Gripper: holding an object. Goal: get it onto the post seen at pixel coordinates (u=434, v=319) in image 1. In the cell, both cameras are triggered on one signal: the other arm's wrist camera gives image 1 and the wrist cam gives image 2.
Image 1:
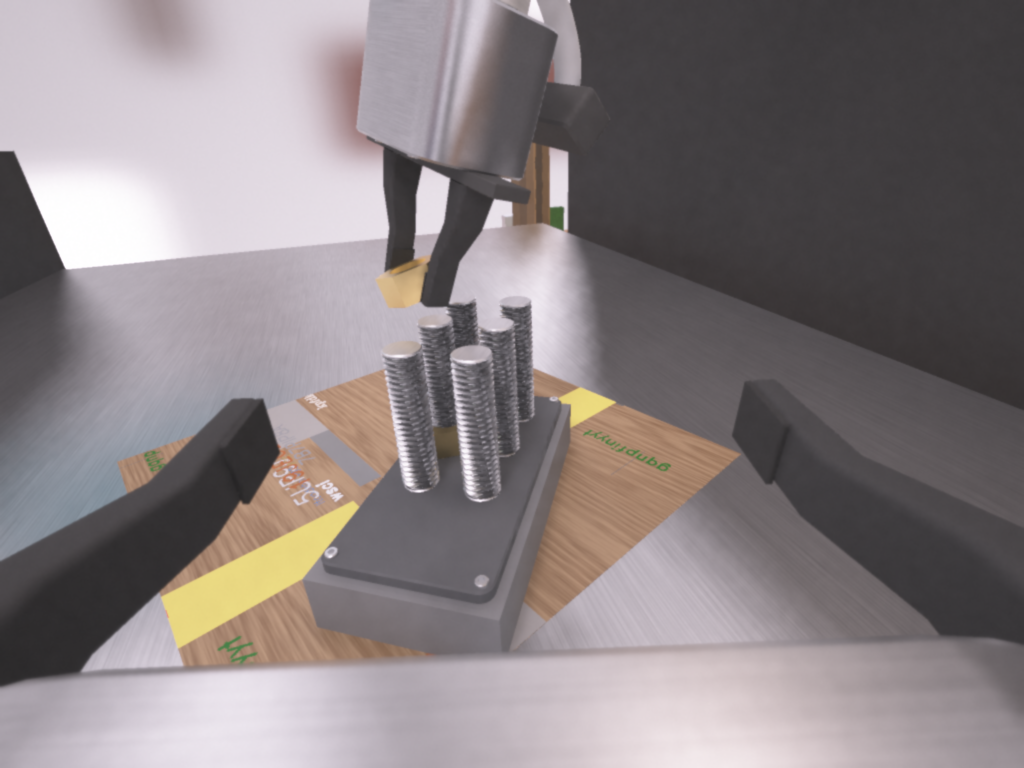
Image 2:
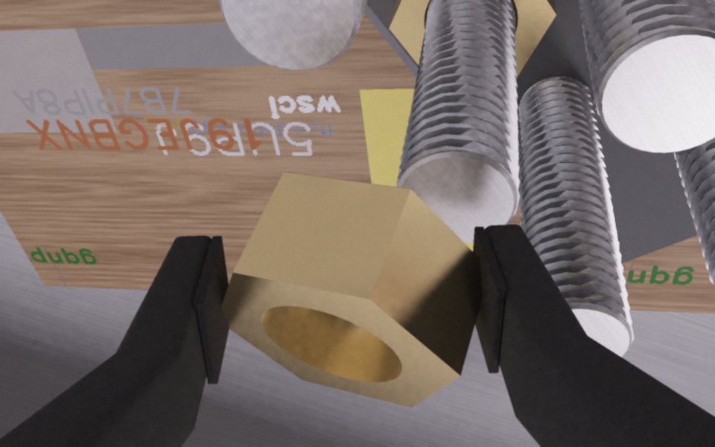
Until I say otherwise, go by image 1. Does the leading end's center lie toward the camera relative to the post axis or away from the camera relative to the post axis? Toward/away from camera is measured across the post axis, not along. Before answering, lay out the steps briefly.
Image 1: leading end at (420, 295), post at (434, 319)
Image 2: leading end at (369, 247), post at (455, 202)
Let g be the gap along the axis, d the offset away from image 1's camera, and s the offset to the right in image 1
s ≈ -6.1 mm
In image 1 it looks 14.0 mm out along the axis: 0.95 g + 0.32 d = 14.0
In image 2 it looks -12.3 mm across the axis (right is positive): -0.89 d + 0.45 s = -12.3
Solving: g = 11.1 mm, d = 10.7 mm
=> Away
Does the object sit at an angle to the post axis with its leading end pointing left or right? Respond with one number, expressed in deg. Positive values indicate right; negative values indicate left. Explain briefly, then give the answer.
Leading end at (420, 295)
10 mm back along its center line: (412, 278)
If it were straight, that would be at (418, 277)
The difference has a component of 5.3 px left
At about 1.87 px/mm, that's 5.3 / 1.87 = 2.8 mm
Its tail end leans asin(2.8 / 10) = 16° that way, so its leading end points right
=> 16
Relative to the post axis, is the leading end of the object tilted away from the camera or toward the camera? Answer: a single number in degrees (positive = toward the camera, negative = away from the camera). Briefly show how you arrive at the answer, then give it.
If it were straight, the object would be seen about 74° from end-on
It's seen about 79° from end-on
Its tail end leans 79 - 74 = 5° away from the camera, so its leading end points toward the camera
=> 5
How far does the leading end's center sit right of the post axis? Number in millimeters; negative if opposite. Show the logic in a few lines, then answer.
Leading end at (420, 295), post at (434, 319)
Gap along the axis ≈ 11.2 mm
Pushed straight on, it lands at (422, 314)
Its miss has a component of 11.2 px left
Scale that way ≈ 1.83 px/mm
Offset = 11.2 / 1.83 = 6.1 mm
=> -6.1
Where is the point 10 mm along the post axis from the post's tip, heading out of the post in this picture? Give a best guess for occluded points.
(432, 302)
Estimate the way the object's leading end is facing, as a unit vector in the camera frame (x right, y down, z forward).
[0.33, 0.85, 0.41]
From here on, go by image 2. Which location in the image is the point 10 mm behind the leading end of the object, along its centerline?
(347, 303)
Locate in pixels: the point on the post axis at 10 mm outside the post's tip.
(452, 245)
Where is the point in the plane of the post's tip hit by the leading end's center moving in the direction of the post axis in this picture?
(379, 199)
